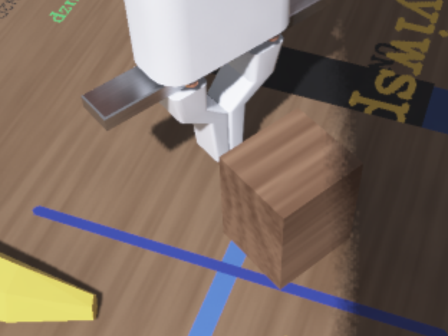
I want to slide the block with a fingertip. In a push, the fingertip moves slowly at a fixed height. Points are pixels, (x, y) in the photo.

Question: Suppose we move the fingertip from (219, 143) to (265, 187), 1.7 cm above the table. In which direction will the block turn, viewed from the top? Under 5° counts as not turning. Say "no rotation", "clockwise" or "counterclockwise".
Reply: no rotation
